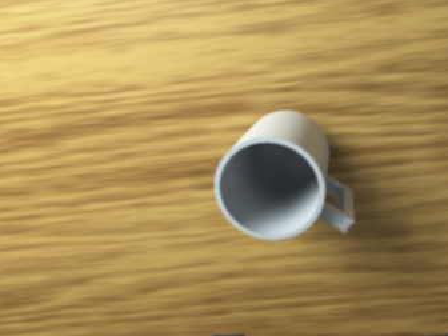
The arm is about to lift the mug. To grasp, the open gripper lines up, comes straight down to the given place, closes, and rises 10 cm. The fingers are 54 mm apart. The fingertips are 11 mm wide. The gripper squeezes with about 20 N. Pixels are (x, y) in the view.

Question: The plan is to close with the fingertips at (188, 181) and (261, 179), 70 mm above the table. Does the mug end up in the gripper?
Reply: Yes
